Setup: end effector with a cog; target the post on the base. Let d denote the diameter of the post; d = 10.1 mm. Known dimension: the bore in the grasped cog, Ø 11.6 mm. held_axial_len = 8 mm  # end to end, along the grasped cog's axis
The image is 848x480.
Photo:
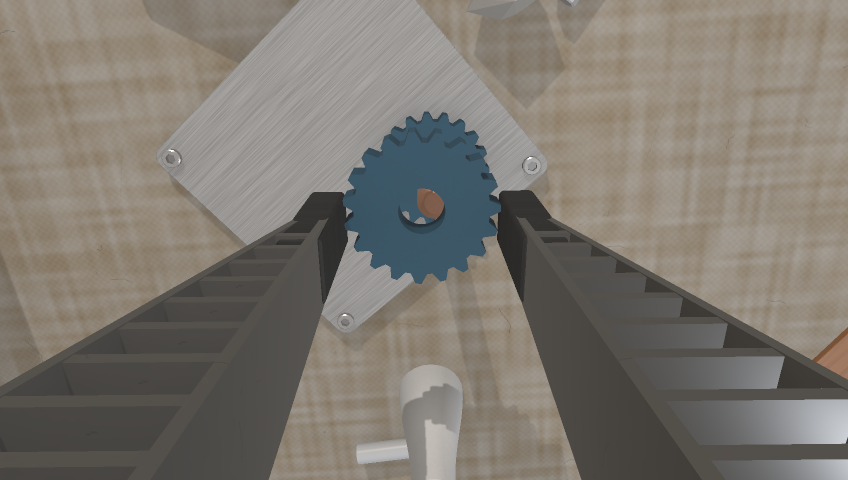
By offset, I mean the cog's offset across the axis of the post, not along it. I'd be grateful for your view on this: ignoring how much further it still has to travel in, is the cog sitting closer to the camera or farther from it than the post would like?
closer
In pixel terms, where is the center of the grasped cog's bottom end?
[421, 202]
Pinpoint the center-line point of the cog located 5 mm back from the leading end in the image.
[421, 208]
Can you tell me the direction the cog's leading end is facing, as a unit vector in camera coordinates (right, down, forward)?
[-0.01, -0.34, 0.94]
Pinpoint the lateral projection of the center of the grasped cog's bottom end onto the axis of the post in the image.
[436, 212]
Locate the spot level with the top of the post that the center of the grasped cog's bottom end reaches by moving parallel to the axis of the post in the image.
[421, 194]
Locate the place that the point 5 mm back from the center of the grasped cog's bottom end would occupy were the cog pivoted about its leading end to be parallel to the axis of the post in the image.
[421, 208]
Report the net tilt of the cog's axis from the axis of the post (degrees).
0.0
